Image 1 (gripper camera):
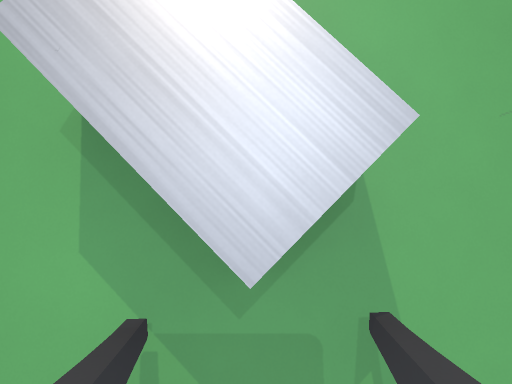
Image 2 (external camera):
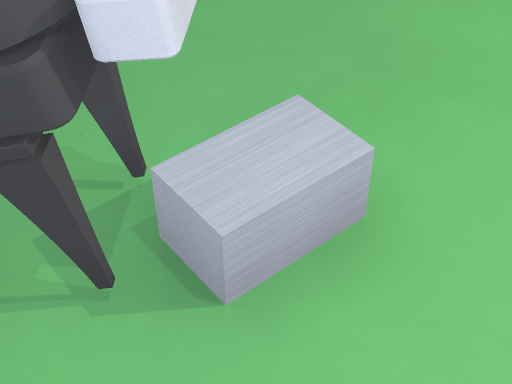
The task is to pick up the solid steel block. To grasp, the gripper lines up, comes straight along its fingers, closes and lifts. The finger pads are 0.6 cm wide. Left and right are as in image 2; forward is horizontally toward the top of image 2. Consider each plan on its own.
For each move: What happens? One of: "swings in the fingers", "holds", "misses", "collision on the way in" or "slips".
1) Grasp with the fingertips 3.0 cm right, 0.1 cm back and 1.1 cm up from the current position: slips
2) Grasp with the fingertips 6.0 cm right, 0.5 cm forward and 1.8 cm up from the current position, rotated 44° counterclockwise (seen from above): holds
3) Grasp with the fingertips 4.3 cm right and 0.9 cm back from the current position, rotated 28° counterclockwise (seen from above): swings in the fingers
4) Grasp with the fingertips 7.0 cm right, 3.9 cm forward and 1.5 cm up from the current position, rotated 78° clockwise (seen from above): slips
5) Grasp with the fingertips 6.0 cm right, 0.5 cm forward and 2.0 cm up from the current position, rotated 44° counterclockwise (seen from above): holds
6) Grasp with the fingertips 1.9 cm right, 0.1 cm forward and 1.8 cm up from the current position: slips
